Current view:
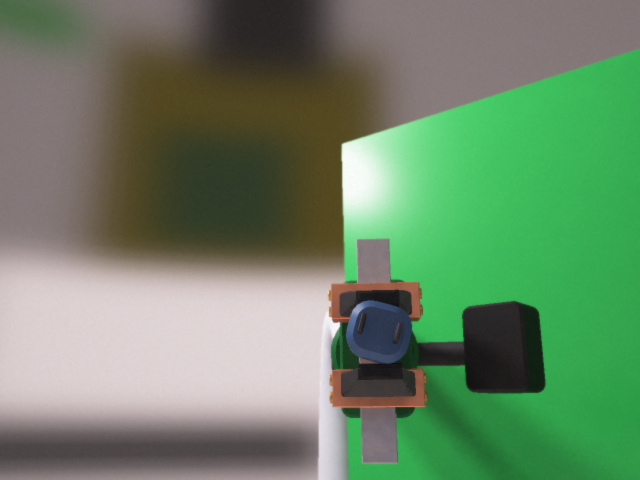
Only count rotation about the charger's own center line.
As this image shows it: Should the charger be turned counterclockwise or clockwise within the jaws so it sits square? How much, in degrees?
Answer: 16.3° counterclockwise

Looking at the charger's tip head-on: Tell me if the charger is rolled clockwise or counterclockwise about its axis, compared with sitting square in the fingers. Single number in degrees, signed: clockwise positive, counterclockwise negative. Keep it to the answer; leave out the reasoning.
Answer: 16.3
